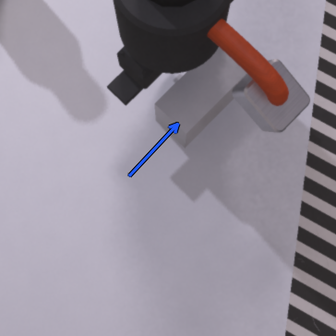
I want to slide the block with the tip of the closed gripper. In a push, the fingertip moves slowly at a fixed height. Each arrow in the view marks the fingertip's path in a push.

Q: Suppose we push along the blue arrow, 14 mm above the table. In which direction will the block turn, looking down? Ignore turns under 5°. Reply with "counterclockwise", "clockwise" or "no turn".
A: no turn
